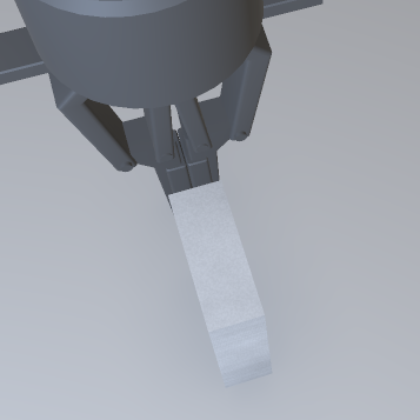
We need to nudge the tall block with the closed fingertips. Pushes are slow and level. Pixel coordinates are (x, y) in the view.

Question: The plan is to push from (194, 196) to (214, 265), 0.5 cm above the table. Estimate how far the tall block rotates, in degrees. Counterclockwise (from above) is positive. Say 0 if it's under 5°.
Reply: 0
